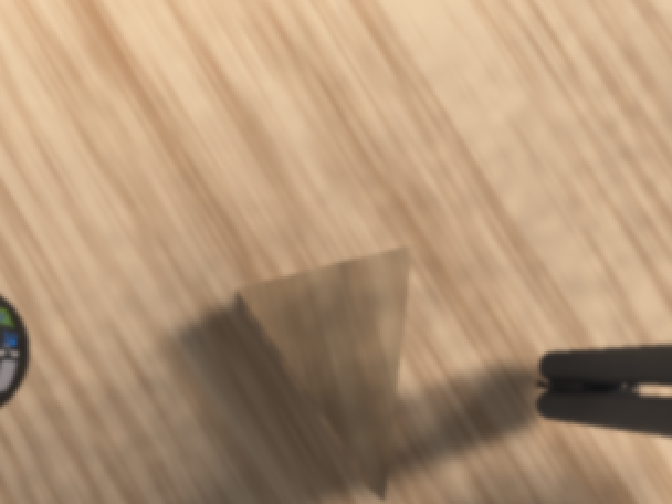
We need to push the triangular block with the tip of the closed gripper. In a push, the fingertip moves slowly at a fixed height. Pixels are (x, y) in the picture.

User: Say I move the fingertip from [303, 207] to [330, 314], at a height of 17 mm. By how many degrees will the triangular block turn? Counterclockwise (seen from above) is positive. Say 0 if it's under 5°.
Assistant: 0
